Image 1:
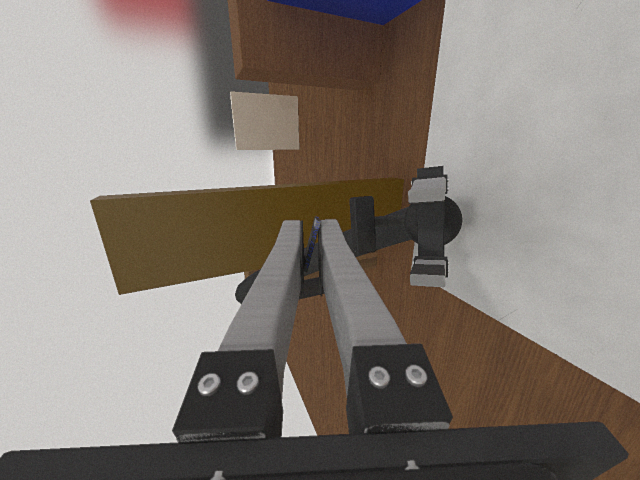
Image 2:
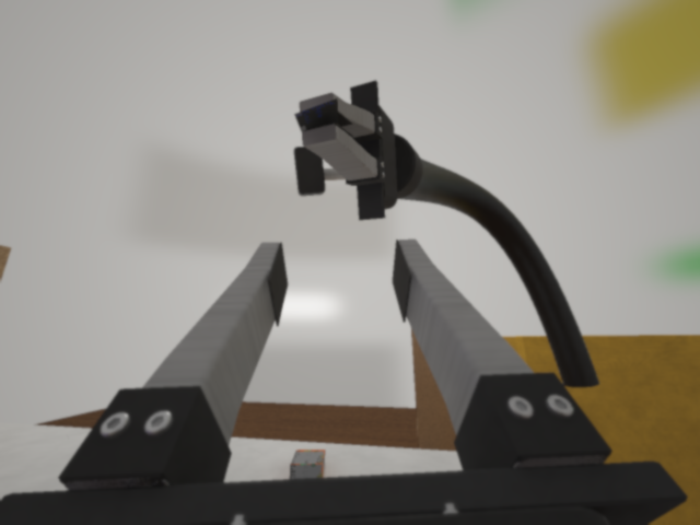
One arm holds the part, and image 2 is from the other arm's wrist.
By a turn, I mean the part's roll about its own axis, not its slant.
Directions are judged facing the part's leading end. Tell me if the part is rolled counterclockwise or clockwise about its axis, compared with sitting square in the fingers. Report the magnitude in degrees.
Counterclockwise, 16°
